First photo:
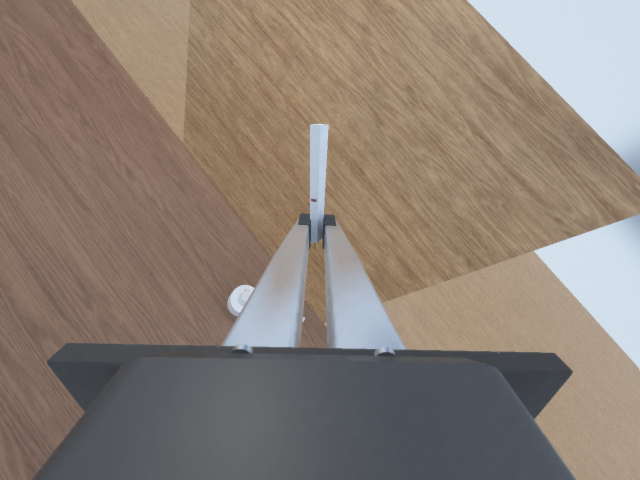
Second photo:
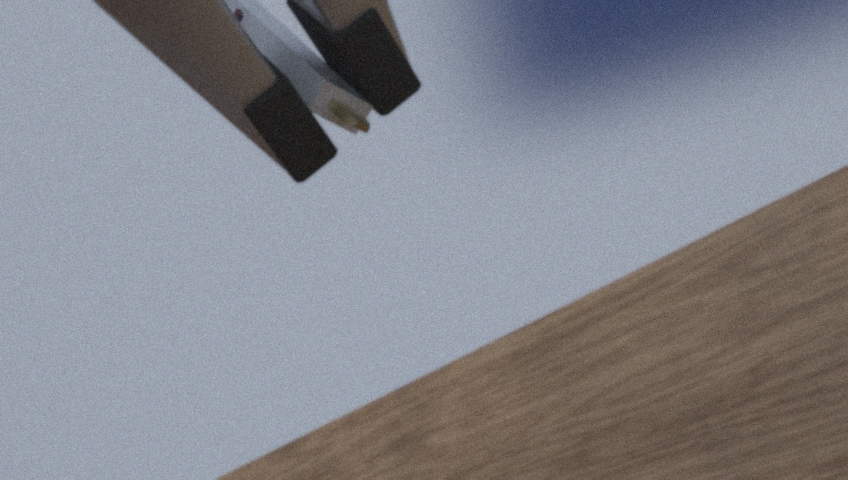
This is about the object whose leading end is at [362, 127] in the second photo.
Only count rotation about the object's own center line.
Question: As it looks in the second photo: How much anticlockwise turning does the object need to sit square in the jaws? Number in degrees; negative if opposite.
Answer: -23
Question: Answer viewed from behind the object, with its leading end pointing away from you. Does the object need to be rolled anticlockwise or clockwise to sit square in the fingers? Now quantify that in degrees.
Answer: anticlockwise, 23°
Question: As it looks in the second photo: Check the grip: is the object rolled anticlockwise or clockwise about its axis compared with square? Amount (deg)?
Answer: anticlockwise, 23°
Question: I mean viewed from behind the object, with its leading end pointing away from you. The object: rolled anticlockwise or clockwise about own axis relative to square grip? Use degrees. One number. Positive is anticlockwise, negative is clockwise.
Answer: -23
